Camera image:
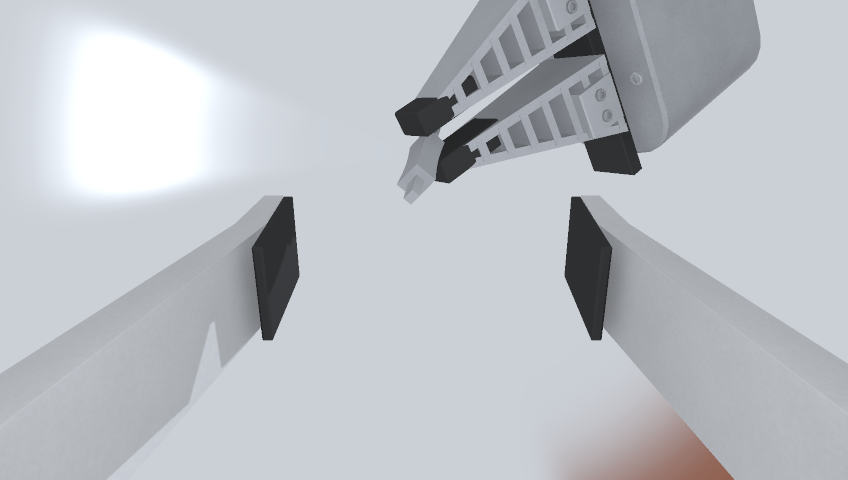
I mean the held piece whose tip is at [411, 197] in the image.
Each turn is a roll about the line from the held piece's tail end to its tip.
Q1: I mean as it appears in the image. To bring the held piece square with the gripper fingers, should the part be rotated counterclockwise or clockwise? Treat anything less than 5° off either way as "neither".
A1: Clockwise

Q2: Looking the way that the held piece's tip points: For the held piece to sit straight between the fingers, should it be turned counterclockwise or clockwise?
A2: Counterclockwise

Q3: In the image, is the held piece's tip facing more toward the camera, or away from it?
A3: Toward

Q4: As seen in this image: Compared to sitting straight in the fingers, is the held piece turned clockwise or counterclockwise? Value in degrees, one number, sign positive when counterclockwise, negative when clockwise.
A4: 25
